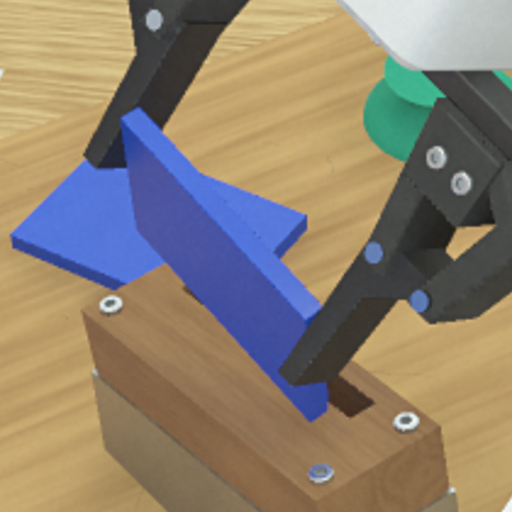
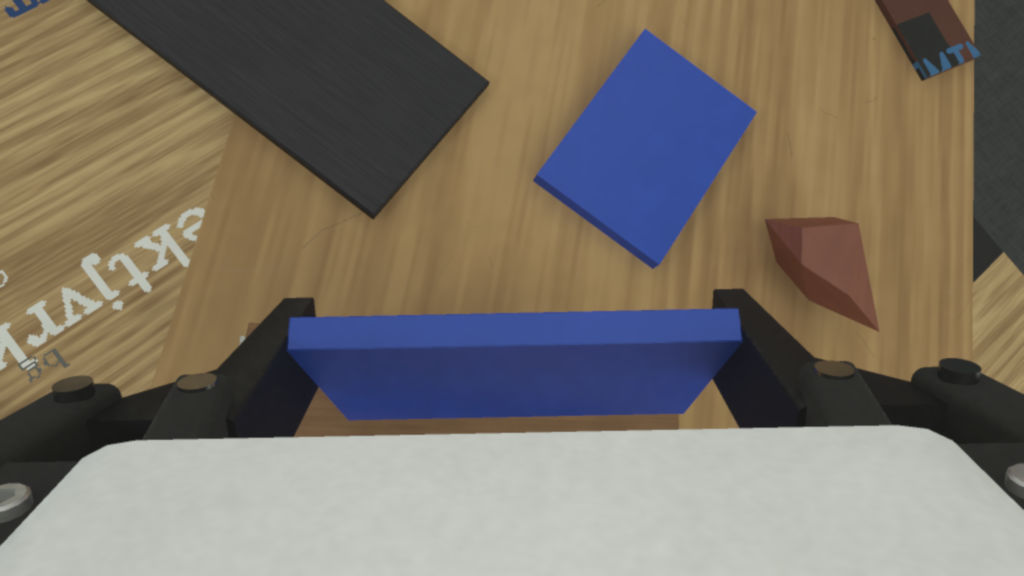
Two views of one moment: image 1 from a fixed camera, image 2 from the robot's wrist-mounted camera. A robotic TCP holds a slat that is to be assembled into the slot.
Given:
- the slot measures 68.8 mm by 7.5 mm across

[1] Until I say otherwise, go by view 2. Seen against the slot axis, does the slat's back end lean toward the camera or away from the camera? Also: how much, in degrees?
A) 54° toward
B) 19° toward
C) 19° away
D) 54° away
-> B

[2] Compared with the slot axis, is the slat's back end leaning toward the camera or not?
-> yes

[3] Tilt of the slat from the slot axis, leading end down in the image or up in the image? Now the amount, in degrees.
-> down, 12°

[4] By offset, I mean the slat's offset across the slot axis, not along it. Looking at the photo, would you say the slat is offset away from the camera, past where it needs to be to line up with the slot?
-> Yes

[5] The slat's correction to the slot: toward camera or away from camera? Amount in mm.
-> Toward camera, 2.5 mm.

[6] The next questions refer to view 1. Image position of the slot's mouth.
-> [275, 343]

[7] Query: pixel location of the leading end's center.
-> [230, 319]

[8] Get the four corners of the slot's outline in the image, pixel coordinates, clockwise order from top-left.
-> [181, 287], [206, 274], [375, 402], [349, 418]

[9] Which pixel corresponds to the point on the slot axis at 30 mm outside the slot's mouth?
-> [256, 242]

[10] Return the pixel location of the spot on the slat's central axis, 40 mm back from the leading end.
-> [221, 226]

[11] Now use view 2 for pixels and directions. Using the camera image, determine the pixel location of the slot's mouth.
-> [492, 461]

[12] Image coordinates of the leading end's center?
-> [515, 404]

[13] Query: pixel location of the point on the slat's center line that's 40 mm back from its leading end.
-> [514, 342]

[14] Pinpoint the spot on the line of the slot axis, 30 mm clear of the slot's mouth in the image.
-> [547, 453]

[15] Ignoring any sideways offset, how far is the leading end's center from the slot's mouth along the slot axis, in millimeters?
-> 13.6 mm

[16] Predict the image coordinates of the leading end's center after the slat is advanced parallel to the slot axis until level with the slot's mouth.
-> [493, 411]

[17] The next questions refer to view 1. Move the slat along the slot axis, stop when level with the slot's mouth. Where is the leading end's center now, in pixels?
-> [239, 364]

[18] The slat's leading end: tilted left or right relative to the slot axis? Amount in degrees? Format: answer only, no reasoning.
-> left, 3°

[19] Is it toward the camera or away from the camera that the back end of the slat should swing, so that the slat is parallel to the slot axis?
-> away

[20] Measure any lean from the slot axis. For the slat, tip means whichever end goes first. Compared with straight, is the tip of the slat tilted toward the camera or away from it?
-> The tip is tilted 22° away from the camera.
